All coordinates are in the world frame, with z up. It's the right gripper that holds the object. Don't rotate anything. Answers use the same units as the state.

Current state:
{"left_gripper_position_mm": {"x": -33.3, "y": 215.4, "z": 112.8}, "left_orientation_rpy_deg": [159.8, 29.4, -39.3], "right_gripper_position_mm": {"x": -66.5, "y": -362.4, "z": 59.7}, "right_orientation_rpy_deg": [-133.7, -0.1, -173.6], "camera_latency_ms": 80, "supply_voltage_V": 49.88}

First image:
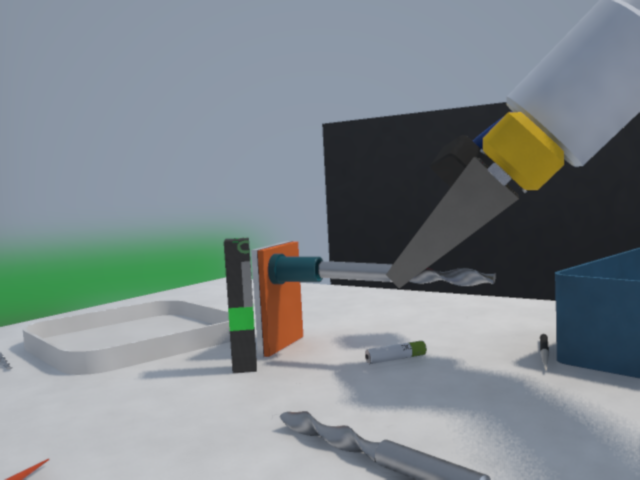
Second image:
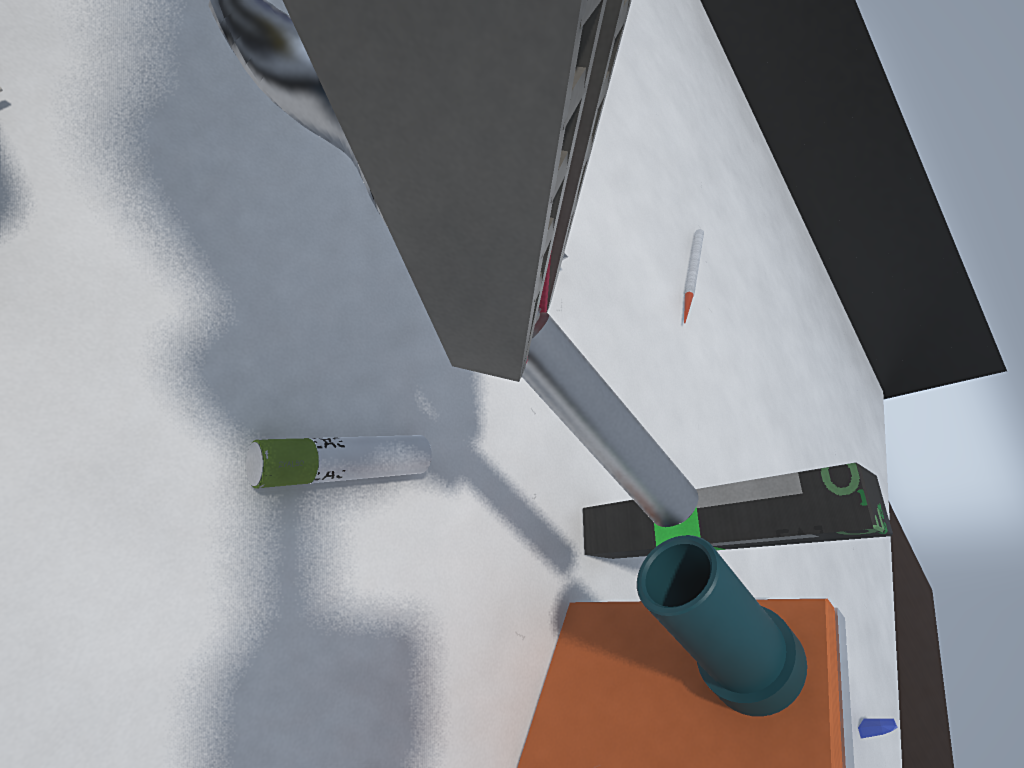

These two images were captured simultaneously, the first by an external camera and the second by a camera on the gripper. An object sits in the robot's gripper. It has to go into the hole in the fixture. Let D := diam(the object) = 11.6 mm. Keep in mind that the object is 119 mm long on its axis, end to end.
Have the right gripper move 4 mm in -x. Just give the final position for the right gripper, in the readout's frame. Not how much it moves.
{"x": -70.5, "y": -362.4, "z": 59.7}
